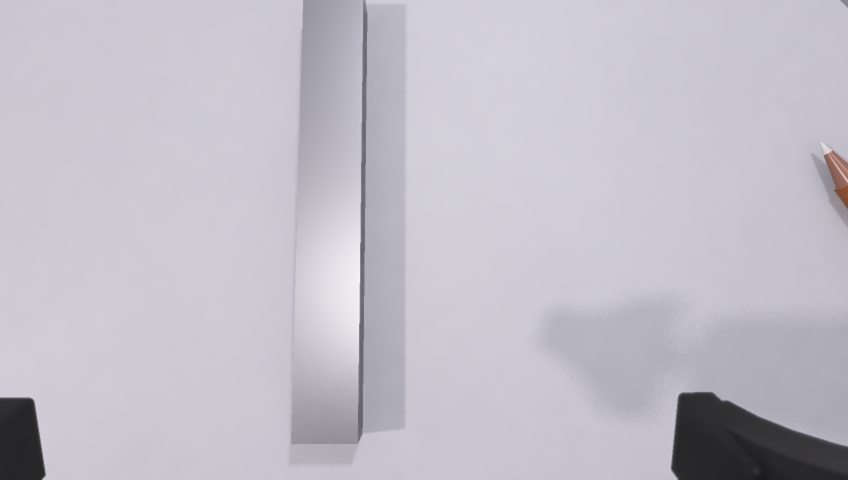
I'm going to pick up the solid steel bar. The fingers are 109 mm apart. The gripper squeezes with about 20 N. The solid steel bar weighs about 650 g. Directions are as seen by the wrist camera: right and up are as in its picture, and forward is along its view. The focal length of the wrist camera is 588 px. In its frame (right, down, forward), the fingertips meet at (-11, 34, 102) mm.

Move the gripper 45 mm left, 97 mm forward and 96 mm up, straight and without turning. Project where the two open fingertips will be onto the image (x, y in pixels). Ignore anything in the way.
(95, 53) and (419, 53)

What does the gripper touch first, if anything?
Nothing
